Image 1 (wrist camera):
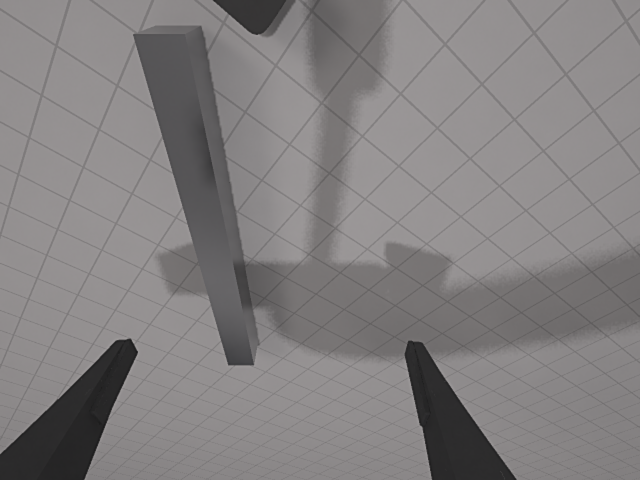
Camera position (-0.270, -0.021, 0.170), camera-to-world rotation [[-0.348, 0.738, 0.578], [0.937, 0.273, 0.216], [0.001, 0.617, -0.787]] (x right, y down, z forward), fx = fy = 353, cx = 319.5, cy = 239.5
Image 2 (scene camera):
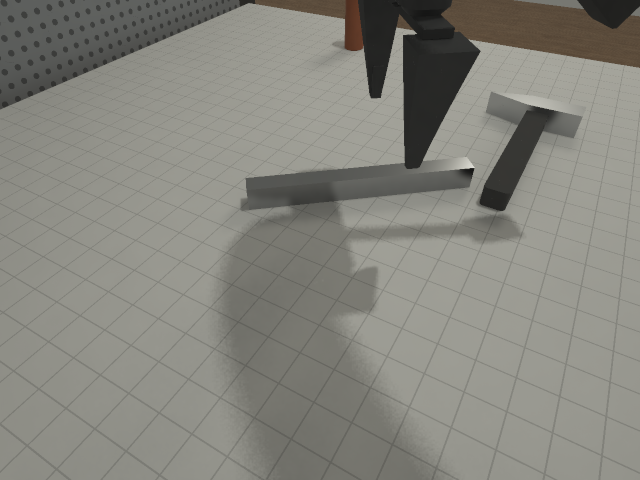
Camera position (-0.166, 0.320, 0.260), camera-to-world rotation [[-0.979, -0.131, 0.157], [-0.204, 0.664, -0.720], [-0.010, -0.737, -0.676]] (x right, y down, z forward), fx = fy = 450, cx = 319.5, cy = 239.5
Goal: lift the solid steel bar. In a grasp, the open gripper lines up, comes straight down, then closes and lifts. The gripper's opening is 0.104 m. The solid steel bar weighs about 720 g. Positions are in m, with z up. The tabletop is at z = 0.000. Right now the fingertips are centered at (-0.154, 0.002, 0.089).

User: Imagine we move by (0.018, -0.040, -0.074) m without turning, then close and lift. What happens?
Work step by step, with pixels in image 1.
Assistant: Open fingertips: (112, 233) and (300, 235)
Their height above the table: 0.014 m
Way in: clear.
The fingers overlap it by 0.008 m from their tips.
Width at the pads: 0.019 m
Once gripped, the pads press on it head-on.
Weight: about 720 g
Center of mass: (218, 243), 0.008 m horizontally from the middle of where it's gripped
The pads can hold that.
Answer: It's held firmly, and lifts cleanly.

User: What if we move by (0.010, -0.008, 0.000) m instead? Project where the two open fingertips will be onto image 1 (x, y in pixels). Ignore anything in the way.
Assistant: (111, 355) and (374, 357)

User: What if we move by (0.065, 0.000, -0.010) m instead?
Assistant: (137, 400) and (340, 402)
